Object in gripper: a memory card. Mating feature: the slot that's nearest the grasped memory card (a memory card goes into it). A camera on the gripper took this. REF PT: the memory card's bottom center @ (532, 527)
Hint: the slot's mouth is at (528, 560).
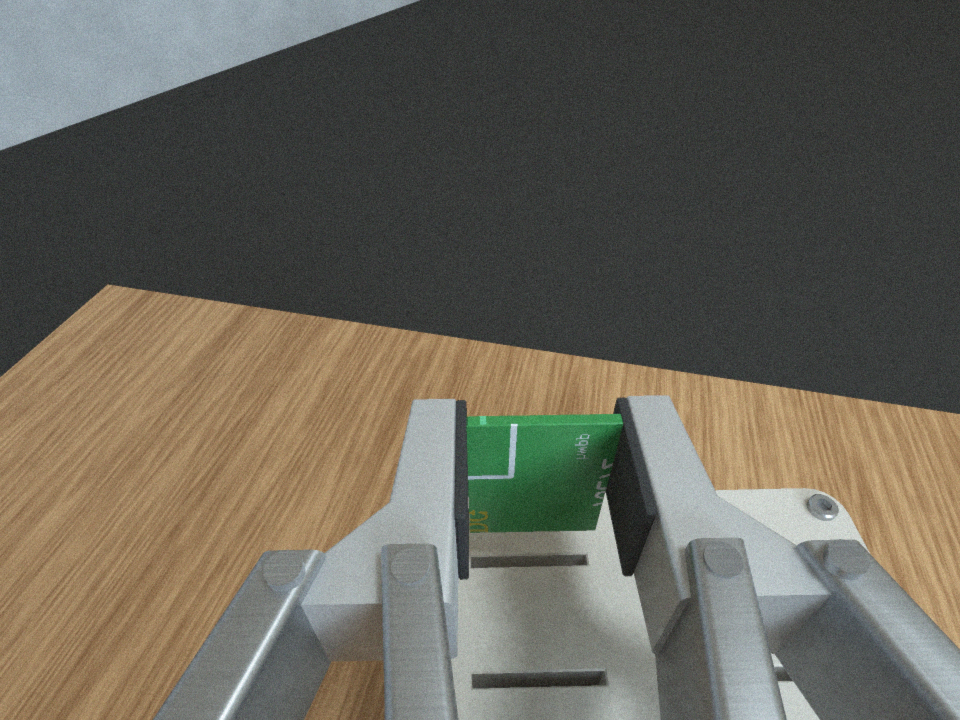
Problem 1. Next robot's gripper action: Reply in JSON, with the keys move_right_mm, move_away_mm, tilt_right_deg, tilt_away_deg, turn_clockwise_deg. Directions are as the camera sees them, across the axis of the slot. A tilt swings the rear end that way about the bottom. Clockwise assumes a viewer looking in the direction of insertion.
{"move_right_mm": 0.0, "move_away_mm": 0.0, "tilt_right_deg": 0, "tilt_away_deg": 0, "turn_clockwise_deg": 0}

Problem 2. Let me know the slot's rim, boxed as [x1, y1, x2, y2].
[470, 553, 587, 567]

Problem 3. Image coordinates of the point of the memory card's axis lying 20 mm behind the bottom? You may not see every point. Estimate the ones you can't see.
(539, 465)

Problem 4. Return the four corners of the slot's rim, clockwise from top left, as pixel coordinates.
(470, 556), (586, 553), (587, 564), (470, 567)

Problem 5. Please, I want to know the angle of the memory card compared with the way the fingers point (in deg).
90.0

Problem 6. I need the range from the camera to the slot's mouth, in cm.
12.8 cm

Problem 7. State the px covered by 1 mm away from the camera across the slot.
4.5

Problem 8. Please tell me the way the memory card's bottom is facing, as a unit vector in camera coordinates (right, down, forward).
[0.00, 0.72, 0.69]

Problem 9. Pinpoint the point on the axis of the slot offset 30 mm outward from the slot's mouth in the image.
(536, 478)

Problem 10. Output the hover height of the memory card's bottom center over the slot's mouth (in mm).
13.6

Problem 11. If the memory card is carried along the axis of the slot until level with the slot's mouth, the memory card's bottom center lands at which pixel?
(528, 560)
